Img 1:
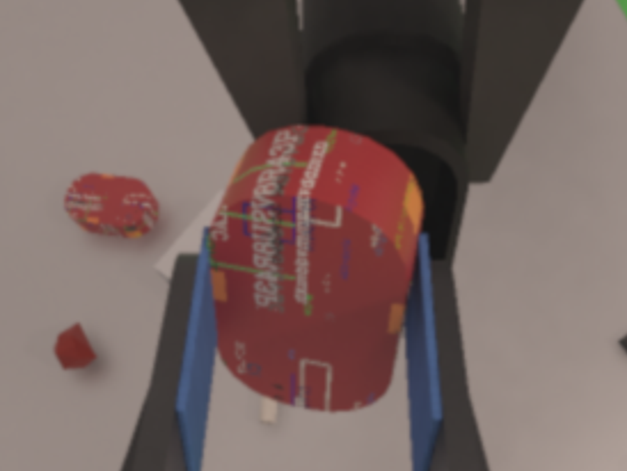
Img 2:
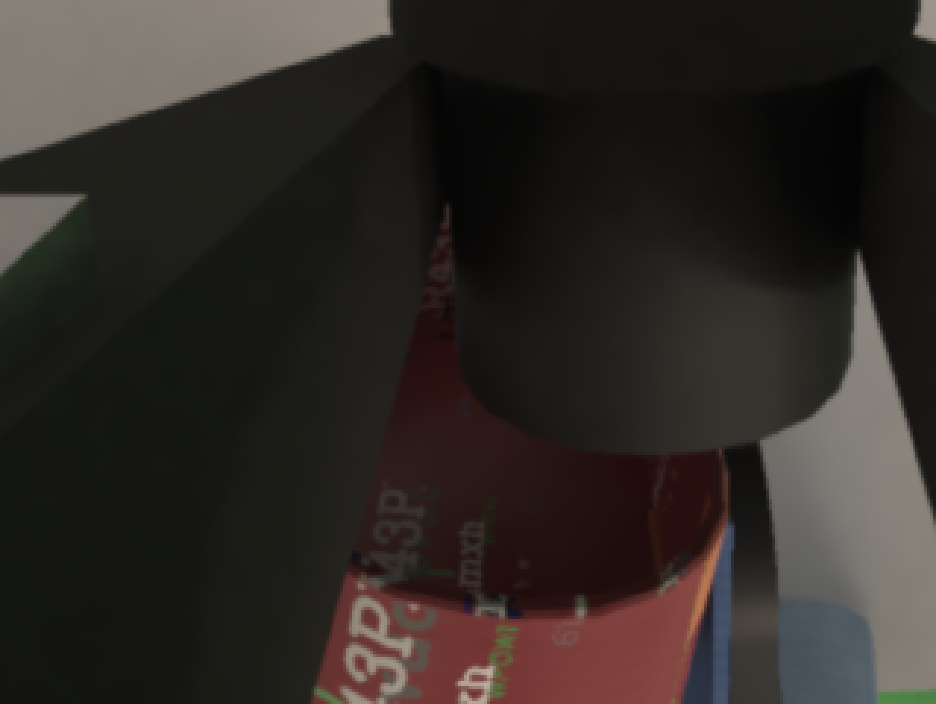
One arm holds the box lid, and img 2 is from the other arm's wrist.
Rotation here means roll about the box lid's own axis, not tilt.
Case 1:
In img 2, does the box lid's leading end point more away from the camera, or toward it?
toward
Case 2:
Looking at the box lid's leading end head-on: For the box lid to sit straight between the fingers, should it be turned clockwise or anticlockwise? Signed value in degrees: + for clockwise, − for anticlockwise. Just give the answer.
0
